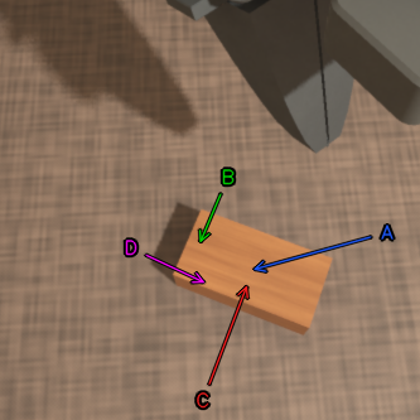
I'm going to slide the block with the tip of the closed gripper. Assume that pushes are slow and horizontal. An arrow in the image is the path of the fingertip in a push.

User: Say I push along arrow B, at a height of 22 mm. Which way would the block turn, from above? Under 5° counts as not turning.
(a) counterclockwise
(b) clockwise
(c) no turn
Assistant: a
